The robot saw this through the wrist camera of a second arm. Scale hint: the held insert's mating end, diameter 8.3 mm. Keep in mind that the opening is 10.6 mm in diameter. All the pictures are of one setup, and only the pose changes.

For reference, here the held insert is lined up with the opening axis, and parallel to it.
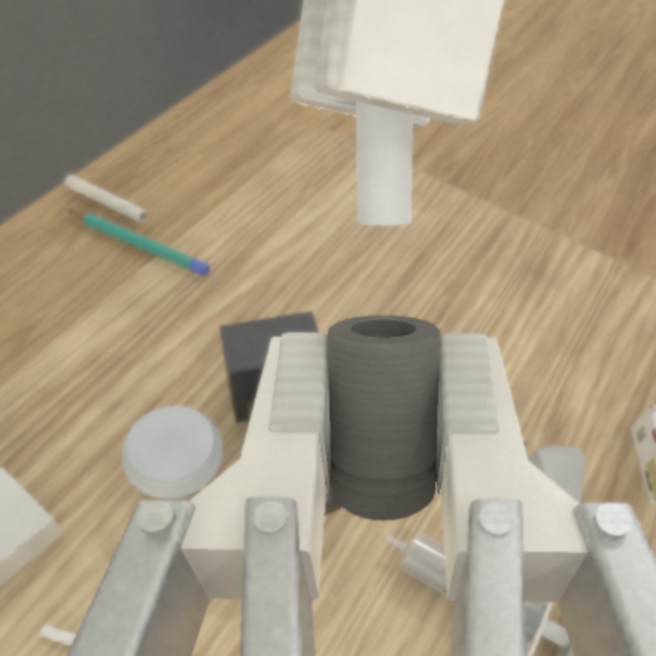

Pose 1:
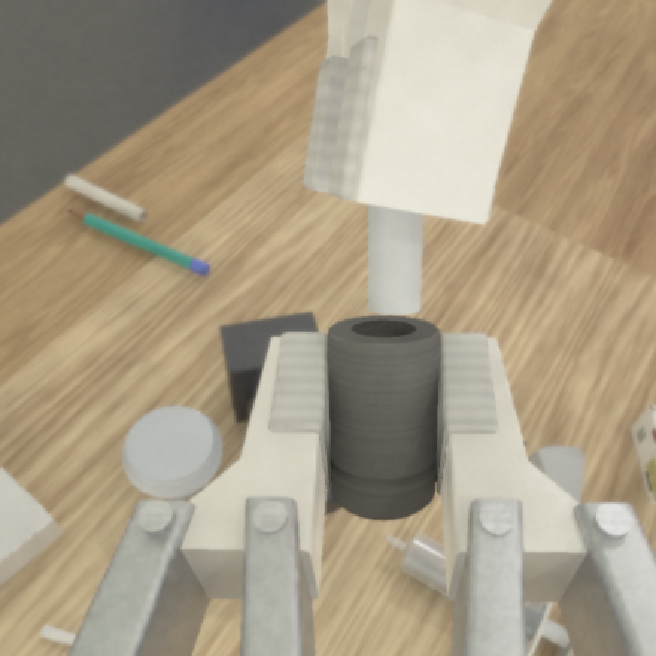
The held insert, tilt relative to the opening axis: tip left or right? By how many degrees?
0°
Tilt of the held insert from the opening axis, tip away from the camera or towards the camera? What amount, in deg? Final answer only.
0°
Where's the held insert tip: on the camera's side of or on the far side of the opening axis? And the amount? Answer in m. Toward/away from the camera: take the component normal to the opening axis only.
Camera's side, 0.0016 m
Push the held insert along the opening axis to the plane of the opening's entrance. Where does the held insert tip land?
(394, 331)

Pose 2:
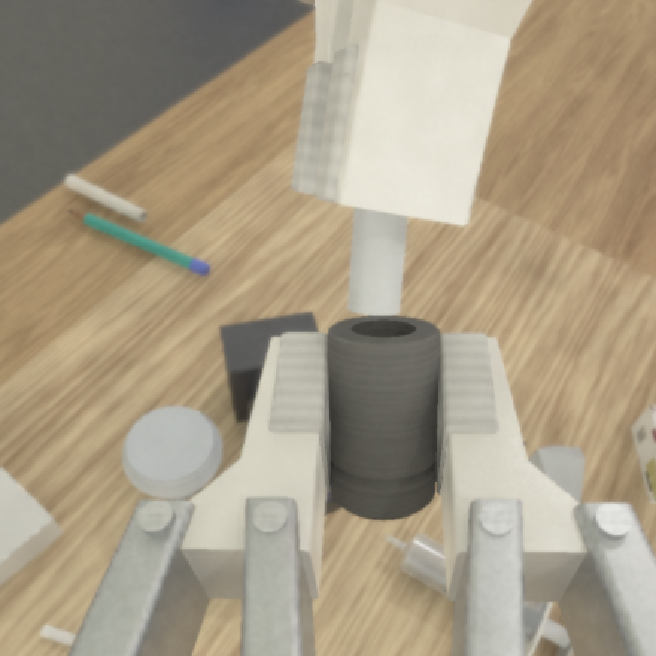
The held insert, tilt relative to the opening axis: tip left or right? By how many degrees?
Left, 4°
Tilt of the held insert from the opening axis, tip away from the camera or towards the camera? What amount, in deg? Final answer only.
Towards, 3°
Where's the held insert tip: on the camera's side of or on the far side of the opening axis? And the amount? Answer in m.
Camera's side, 0.0005 m
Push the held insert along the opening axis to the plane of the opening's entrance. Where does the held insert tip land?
(373, 329)

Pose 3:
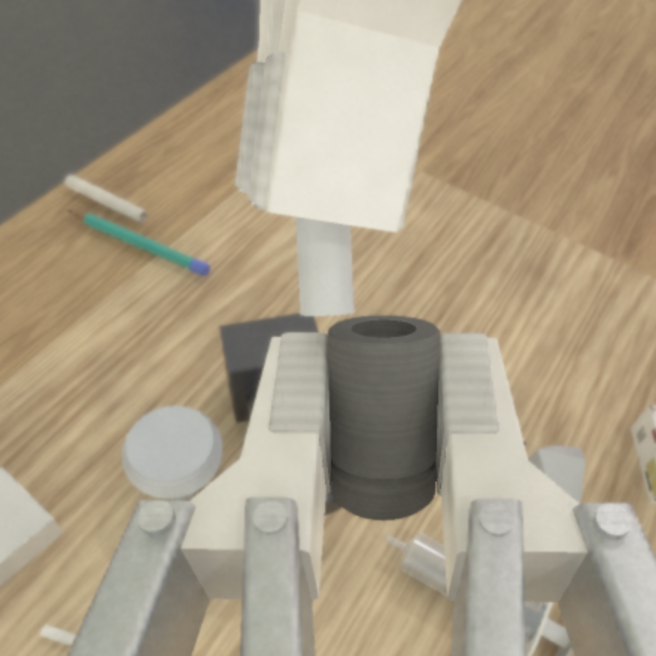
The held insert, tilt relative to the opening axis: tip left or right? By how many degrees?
Right, 2°
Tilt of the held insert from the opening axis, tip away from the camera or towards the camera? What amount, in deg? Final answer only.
Towards, 10°
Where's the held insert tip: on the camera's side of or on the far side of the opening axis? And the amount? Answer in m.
Camera's side, 0.0024 m
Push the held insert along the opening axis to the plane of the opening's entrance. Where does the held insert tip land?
(327, 332)

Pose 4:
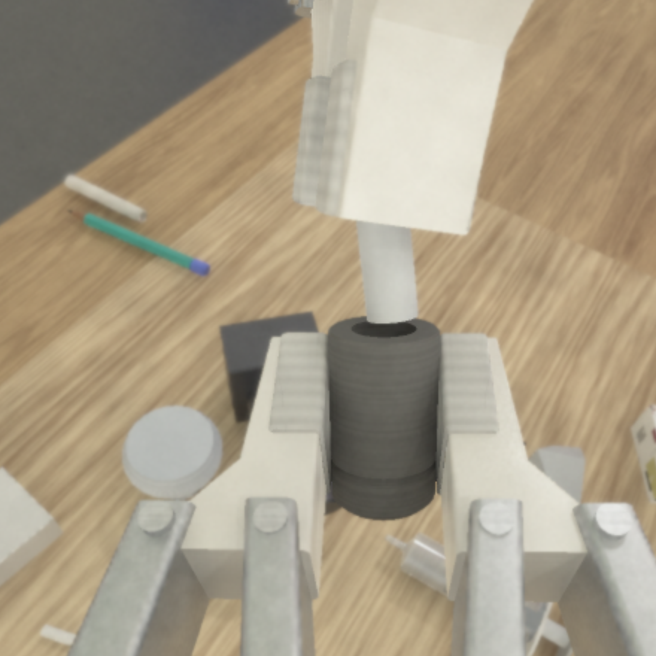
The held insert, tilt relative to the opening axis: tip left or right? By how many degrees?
Right, 6°
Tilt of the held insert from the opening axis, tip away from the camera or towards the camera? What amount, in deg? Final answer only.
Towards, 2°
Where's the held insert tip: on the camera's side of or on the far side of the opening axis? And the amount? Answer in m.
Far side, 0.0003 m
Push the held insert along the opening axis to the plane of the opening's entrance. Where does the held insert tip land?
(392, 327)

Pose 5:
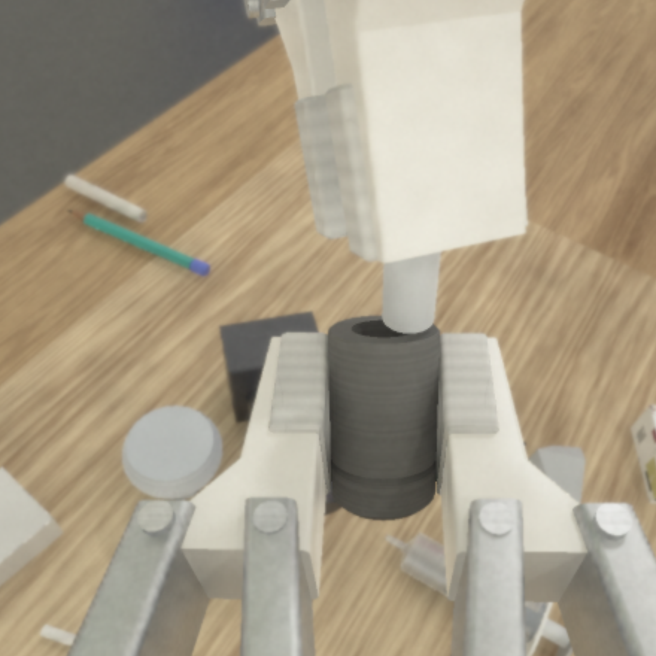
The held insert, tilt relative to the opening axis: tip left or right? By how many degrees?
Left, 2°
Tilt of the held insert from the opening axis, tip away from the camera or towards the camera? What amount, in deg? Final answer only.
Away, 24°
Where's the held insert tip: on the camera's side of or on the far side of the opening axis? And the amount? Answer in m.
Camera's side, 0.0010 m
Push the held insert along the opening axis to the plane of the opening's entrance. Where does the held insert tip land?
(407, 330)

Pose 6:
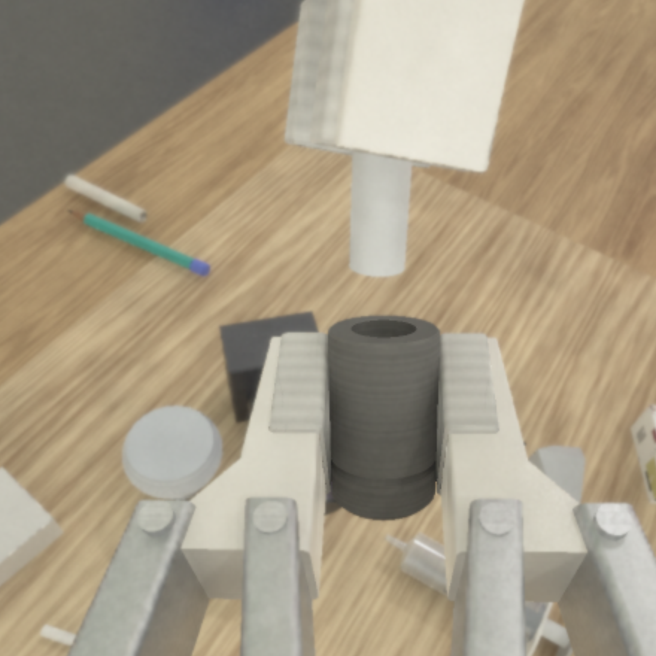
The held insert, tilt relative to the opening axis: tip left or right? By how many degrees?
Left, 3°
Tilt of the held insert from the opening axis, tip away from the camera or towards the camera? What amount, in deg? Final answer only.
Away, 10°
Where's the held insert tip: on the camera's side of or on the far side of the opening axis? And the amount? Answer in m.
Camera's side, 0.0047 m
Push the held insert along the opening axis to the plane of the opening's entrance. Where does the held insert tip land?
(376, 336)

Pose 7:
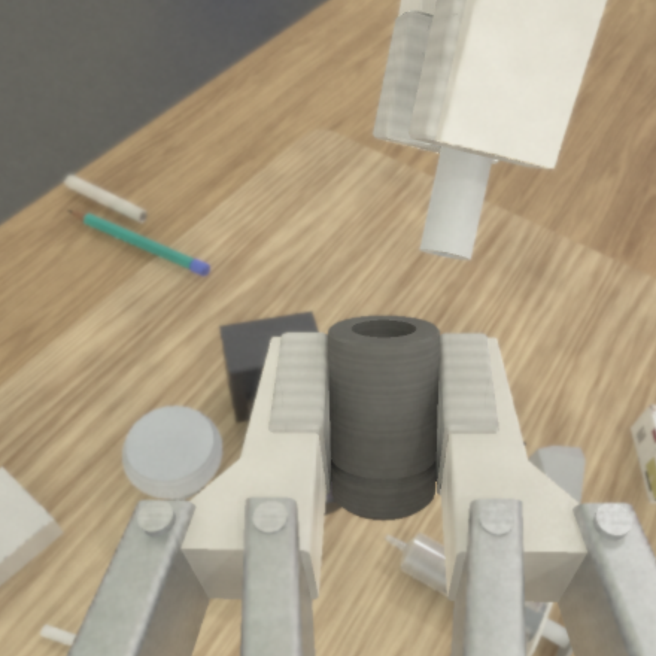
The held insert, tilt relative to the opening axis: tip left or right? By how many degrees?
Left, 11°
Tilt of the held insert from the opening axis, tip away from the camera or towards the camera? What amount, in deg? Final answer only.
Towards, 14°
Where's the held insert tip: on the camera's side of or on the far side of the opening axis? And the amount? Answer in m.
Far side, 0.0035 m
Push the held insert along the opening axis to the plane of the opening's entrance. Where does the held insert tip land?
(442, 323)
